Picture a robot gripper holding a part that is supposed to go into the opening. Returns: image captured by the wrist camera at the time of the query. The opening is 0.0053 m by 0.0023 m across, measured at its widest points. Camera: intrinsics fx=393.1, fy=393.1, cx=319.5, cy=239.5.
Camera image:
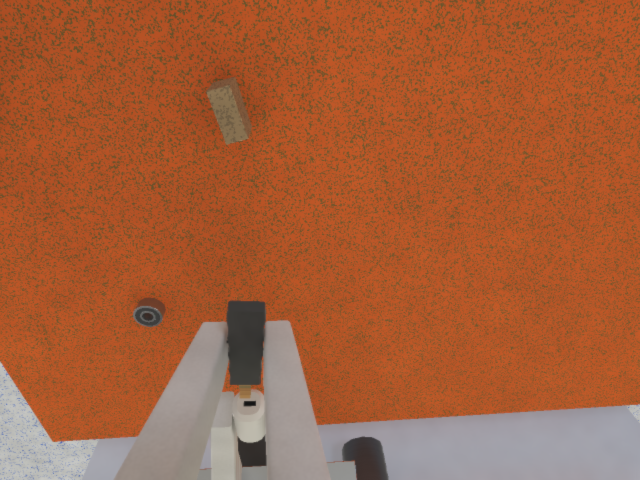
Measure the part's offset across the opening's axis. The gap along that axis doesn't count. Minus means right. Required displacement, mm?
-2 mm

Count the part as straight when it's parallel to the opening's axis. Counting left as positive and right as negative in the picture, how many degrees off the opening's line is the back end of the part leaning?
-3.8°

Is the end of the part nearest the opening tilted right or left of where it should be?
left
